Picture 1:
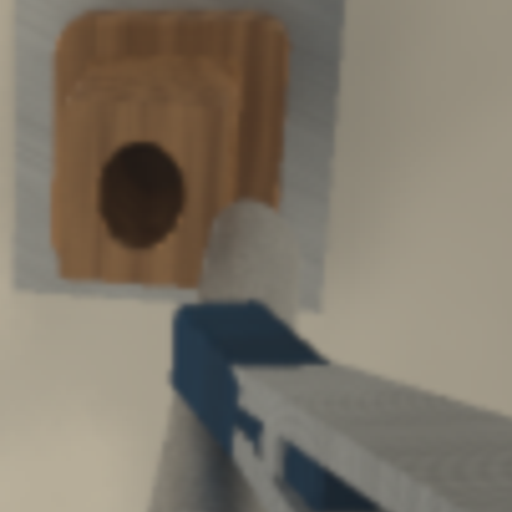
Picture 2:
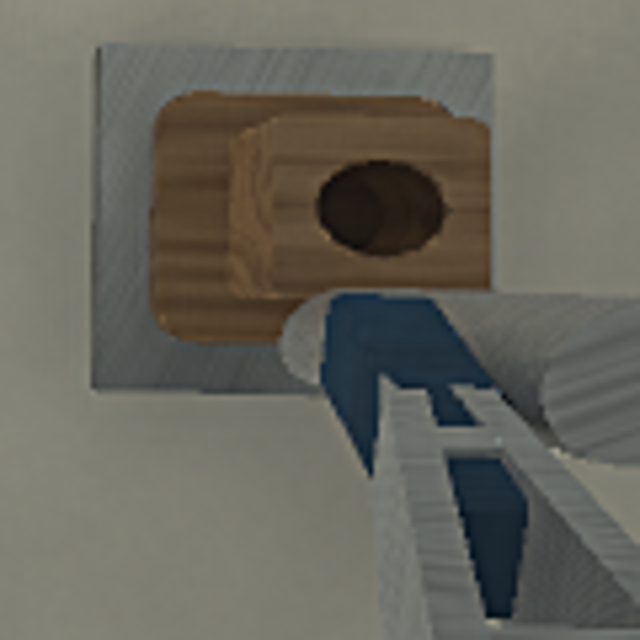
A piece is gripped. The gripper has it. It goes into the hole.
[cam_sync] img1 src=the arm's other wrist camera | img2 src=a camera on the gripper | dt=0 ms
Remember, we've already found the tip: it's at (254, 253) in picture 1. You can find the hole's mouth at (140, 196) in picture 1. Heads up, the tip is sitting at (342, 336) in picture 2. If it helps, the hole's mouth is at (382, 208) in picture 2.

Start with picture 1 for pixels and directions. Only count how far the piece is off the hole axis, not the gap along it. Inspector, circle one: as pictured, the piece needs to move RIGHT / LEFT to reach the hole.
Left
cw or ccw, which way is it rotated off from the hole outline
ccw
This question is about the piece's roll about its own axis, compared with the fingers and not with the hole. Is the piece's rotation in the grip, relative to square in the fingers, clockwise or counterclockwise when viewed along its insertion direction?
Counterclockwise
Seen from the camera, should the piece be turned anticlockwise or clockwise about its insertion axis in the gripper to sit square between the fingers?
Clockwise
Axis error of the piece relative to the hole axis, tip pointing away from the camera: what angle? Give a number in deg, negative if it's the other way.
0
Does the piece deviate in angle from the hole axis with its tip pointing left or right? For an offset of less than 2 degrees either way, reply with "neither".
neither
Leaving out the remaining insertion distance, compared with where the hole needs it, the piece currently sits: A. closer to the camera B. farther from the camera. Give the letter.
B
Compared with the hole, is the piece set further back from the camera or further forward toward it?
Further back
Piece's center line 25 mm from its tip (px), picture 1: (245, 321)
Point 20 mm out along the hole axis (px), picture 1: (123, 242)
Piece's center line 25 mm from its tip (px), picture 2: (400, 345)
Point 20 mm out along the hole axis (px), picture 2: (430, 201)
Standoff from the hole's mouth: 4.3 mm
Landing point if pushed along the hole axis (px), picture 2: (333, 335)
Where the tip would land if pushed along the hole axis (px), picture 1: (255, 242)
